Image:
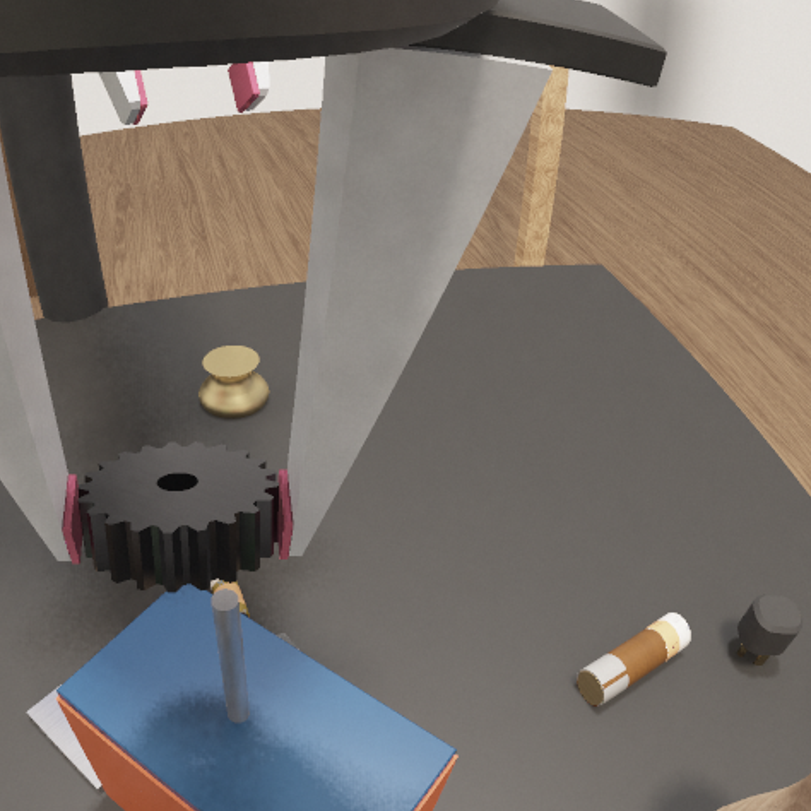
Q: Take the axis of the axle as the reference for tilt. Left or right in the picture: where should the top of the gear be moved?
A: Left
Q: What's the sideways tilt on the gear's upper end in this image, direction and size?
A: Right, 5°
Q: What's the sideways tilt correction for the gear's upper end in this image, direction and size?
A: Left, 5°
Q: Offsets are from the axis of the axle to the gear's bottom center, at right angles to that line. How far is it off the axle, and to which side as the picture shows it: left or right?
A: 8.5 mm to the left
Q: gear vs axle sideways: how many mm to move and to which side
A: 8.5 mm, right
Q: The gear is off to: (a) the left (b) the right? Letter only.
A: a
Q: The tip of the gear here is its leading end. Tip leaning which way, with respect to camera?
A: Toward the camera.
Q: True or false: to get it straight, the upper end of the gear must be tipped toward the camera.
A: True
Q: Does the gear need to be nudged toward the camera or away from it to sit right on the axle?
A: Away from it
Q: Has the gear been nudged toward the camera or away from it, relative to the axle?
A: Toward it
